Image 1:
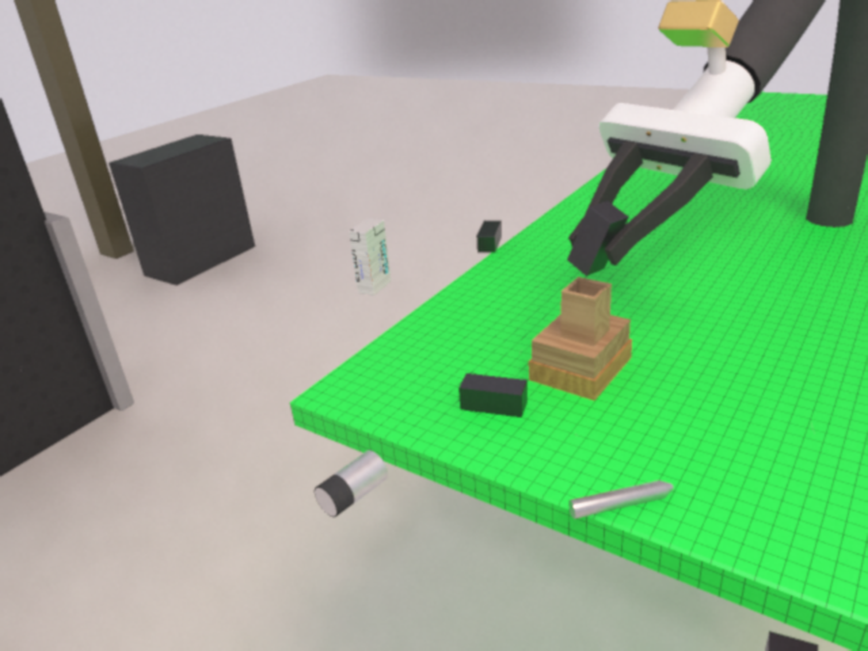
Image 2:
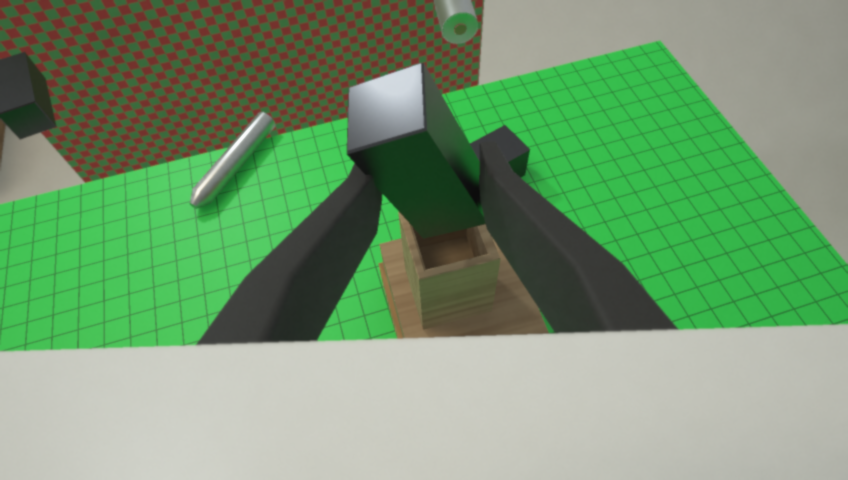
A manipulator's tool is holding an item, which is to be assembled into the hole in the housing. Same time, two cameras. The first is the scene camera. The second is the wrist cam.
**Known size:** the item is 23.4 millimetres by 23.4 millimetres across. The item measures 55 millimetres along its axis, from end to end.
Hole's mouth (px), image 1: [586, 287]
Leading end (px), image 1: [585, 265]
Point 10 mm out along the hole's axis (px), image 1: [586, 276]
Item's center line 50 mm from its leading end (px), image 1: [607, 216]
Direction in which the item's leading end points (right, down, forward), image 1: [-0.21, 0.72, 0.67]
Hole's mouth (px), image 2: [447, 234]
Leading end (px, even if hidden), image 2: [453, 202]
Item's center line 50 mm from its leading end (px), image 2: [391, 117]
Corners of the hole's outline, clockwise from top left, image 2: [409, 216], [468, 202], [488, 252], [425, 268]
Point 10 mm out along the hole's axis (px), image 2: [448, 219]
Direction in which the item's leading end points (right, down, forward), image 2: [0.38, 0.42, 0.82]
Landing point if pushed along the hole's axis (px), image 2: [452, 234]
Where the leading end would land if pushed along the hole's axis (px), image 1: [584, 286]

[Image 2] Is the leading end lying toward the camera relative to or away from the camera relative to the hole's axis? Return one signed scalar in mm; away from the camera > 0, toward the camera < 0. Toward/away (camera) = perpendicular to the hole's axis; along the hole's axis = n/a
0.2

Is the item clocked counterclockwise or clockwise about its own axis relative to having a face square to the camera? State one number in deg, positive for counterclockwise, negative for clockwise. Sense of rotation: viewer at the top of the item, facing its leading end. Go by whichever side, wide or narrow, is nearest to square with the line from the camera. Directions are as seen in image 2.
-26

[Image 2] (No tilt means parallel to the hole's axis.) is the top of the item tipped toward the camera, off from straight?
yes

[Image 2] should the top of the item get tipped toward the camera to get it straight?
no

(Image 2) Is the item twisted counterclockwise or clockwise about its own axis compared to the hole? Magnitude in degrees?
Clockwise, 14°

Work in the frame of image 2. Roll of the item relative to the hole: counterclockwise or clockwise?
Clockwise

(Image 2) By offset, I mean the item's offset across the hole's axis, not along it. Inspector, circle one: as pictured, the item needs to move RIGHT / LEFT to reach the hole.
Left

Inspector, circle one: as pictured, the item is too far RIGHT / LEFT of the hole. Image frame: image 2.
Right

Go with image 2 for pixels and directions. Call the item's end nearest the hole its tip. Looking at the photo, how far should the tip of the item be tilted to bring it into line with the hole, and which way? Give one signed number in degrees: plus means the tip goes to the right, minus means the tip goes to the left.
-21°

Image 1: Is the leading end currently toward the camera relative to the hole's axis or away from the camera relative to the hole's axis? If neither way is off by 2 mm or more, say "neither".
neither

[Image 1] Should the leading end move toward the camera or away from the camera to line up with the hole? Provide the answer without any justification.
Toward
